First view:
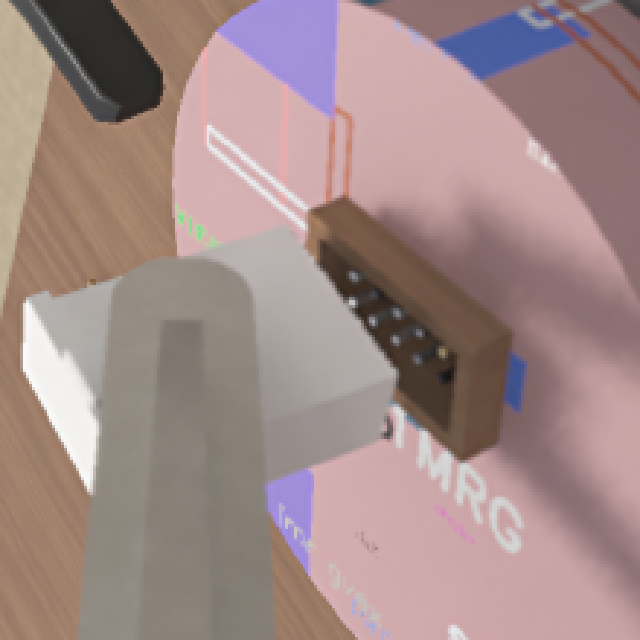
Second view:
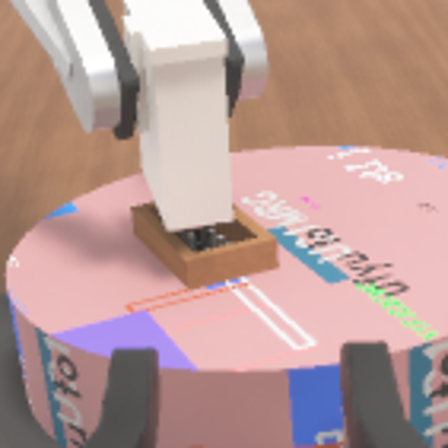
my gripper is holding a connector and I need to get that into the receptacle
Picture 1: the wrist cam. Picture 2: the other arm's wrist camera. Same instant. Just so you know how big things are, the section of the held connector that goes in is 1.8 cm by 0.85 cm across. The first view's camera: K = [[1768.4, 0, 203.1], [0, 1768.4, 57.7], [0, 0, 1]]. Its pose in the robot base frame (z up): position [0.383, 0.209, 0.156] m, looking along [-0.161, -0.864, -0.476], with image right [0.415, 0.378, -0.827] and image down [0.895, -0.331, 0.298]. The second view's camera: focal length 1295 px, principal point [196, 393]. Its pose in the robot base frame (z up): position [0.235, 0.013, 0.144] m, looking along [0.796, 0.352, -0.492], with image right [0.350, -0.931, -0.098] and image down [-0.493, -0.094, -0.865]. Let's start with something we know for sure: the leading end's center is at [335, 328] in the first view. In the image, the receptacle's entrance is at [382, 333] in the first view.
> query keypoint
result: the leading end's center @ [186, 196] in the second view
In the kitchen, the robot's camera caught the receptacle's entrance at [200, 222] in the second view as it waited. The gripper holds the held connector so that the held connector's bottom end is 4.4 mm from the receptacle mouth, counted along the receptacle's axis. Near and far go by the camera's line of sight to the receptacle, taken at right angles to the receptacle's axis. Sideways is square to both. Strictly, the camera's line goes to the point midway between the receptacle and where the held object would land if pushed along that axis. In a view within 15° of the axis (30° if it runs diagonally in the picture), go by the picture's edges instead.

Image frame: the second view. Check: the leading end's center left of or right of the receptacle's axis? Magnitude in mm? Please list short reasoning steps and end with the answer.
Leading end at [186, 196], receptacle at [200, 222]
Gap along the axis ≈ 4.4 mm
Pushed straight in, it lands at [189, 227]
Its miss has a component of 11.5 px left
Scale that way ≈ 7.46 px/mm
Offset = 11.5 / 7.46 = 1.5 mm
Answer: 1.5 mm left
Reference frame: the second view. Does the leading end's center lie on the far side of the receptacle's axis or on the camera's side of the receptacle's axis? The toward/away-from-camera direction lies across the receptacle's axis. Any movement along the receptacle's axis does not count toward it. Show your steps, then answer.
The second view: leading end at [186, 196], receptacle at [200, 222]
The first view: leading end at [335, 328], receptacle at [382, 333]
Let g be the gap along the axis, d the offset away from the second view's camera, and s the offset to the right in the second view
s ≈ -1.5 mm
In the second view it looks 3.5 mm out along the axis: 0.93 g + 0.37 d = 3.5
In the first view it looks -2.0 mm across the axis (down is positive): 0.93 d + 0.37 s = -2.0
Solving: g = 4.4 mm, d = -1.6 mm
Answer: camera's side
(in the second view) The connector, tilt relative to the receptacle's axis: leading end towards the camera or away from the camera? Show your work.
Leading end at [186, 196]
20 mm back along its center line: [174, 50]
If it were straight, that would be at [169, 45]
The difference has a component of 4.5 px towards the camera
At about 2.1 px/mm, that's 4.5 / 2.1 = 2.1 mm
Its back end leans asin(2.1 / 20) = 6° that way, so its leading end points away from the camera
Answer: away
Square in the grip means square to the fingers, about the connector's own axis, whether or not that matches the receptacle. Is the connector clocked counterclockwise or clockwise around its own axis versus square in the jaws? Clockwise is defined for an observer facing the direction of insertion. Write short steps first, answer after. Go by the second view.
Across its leading end, its midline runs from [154, 201] to [217, 191]
Square in the fingers, that would run from [156, 203] to [216, 189]
So it's rolled about 10° clockwise
Answer: clockwise
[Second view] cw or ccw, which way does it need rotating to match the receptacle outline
ccw
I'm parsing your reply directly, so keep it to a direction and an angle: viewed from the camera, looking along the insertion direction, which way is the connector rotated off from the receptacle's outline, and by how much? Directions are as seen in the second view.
clockwise 10°
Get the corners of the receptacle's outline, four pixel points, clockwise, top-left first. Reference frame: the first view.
[319, 236], [457, 354], [449, 435], [315, 314]
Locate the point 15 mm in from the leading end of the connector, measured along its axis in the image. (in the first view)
[177, 384]
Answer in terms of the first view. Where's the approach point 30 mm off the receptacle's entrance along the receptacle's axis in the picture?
[82, 476]
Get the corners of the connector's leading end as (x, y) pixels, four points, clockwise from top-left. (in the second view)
[142, 172], [203, 163], [233, 222], [167, 233]
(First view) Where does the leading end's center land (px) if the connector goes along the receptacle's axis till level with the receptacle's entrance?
[376, 309]
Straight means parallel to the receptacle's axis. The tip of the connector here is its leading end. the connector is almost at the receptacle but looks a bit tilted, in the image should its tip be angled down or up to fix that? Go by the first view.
its tip should be angled up.
